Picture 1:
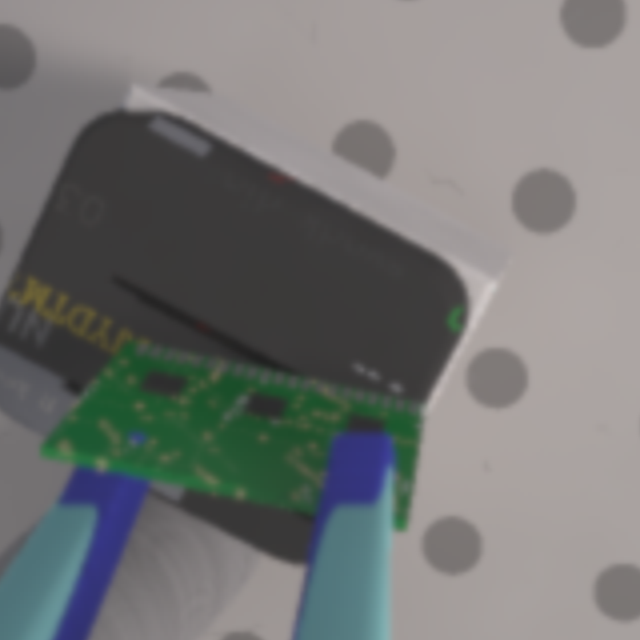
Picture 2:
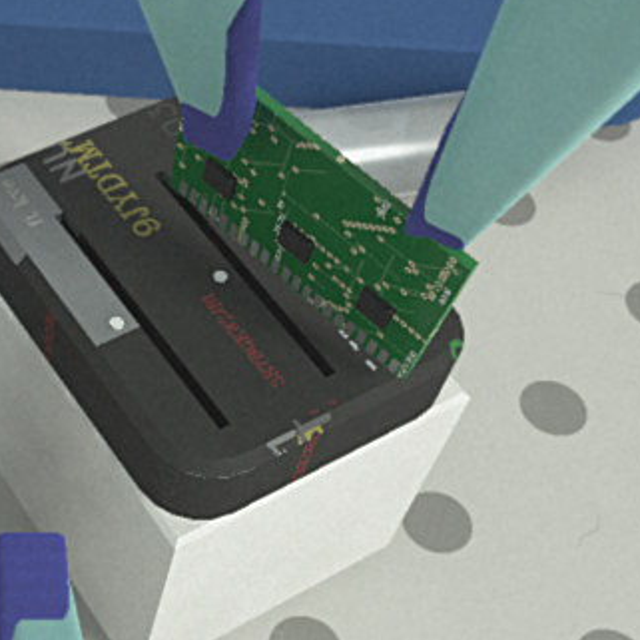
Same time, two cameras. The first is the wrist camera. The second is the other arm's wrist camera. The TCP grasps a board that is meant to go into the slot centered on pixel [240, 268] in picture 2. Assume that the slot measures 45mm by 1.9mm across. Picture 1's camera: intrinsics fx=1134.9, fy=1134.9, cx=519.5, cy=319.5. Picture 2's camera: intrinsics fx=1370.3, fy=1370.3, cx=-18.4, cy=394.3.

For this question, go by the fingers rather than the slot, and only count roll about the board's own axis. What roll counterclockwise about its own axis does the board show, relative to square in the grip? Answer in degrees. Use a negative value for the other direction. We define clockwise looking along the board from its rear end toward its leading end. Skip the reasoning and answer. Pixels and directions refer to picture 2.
-13.8
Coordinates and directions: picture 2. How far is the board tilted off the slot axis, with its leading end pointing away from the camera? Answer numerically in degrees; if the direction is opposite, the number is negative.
12.5
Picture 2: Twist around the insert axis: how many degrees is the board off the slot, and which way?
14.1°, counterclockwise
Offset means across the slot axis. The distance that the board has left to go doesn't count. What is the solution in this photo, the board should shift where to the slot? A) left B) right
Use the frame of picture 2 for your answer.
A
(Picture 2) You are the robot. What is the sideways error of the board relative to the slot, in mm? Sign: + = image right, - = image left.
+7 mm
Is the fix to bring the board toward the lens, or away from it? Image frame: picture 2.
Away from the lens, 5 mm.
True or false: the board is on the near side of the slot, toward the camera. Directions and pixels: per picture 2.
True
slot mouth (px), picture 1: [241, 348]
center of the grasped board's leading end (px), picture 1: [279, 376]
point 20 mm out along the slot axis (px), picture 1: [197, 375]
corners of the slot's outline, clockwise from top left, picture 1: [113, 273], [372, 412], [367, 423], [108, 284]
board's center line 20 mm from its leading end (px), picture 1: [250, 438]
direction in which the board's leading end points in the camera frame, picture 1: [-0.01, -0.36, 0.93]
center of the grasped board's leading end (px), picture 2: [285, 276]
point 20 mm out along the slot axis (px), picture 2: [265, 177]
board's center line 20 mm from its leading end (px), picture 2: [310, 207]
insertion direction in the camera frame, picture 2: [-0.02, 0.56, 0.83]
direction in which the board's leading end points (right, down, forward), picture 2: [0.04, 0.37, 0.93]
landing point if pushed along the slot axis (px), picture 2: [276, 302]
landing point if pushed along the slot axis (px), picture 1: [289, 368]
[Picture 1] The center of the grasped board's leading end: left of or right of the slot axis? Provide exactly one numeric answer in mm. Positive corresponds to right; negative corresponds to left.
8
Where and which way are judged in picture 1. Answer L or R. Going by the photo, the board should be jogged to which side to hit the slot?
L
